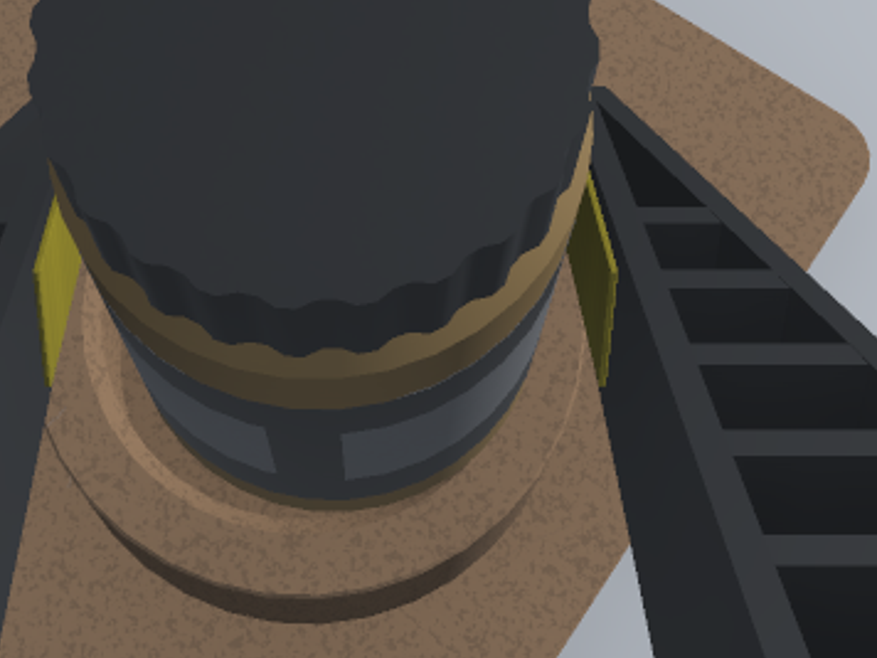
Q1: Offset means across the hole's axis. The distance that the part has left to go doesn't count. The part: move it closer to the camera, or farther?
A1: Farther
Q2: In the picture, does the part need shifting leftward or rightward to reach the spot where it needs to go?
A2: It needs shifting leftward.
